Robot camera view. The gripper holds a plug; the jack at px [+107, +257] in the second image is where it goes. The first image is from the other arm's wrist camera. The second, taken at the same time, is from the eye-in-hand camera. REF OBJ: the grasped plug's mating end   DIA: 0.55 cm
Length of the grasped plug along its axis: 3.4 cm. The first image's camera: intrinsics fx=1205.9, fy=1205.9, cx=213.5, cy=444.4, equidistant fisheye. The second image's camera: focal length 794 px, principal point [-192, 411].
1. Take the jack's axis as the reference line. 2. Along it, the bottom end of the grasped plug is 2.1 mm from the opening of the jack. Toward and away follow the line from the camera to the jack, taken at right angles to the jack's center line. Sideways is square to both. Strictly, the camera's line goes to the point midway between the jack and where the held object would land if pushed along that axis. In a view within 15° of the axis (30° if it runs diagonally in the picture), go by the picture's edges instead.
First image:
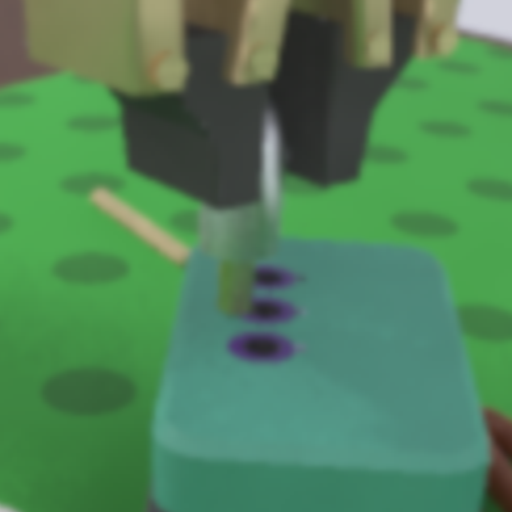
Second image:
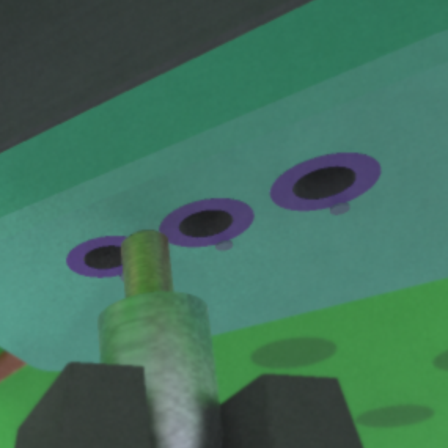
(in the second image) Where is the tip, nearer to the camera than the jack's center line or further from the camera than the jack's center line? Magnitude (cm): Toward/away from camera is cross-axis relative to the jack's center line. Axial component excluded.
Nearer, 0.72 cm
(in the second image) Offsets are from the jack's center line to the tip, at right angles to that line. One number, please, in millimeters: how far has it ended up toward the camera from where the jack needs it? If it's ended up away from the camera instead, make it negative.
+7.2 mm
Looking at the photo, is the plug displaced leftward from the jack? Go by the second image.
No
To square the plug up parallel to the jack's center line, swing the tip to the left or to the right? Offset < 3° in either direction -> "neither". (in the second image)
neither
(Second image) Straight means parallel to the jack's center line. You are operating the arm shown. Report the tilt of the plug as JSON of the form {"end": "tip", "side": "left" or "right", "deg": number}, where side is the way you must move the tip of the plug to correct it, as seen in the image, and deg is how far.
{"end": "tip", "side": "right", "deg": 2}
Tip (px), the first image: [233, 312]
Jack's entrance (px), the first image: [261, 346]
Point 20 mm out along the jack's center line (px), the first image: [268, 224]
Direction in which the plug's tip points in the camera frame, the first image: [-0.06, 0.86, 0.51]
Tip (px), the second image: [143, 237]
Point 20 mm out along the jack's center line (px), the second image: [112, 393]
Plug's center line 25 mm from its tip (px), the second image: [161, 425]
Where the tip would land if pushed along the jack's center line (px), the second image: [142, 223]
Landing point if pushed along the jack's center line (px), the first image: [233, 324]
